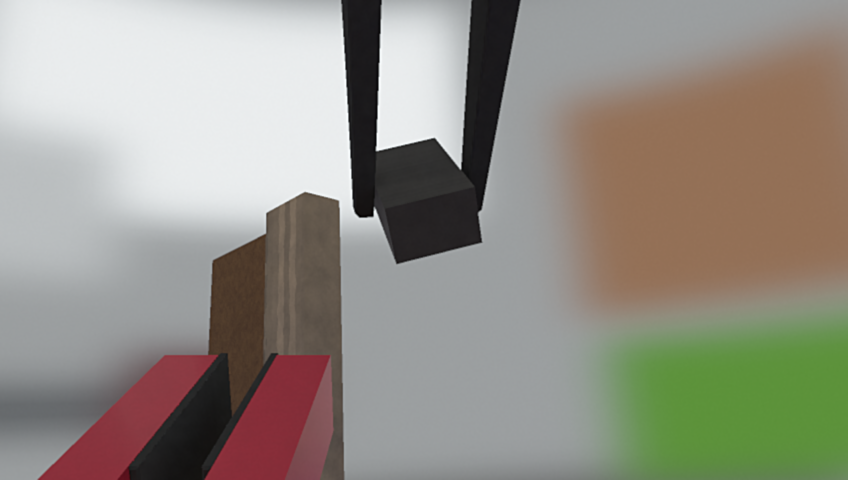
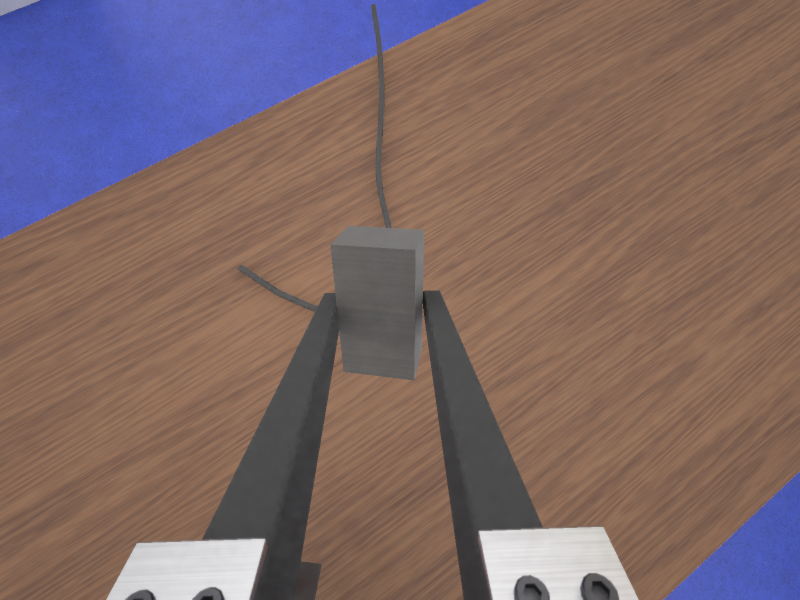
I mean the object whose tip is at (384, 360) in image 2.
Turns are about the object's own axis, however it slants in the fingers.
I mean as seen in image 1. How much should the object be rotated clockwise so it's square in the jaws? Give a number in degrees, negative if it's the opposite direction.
13
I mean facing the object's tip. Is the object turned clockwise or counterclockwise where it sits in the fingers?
Counterclockwise
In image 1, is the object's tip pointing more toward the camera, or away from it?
Toward
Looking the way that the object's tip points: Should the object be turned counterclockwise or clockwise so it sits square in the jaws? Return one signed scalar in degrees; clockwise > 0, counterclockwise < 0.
-13
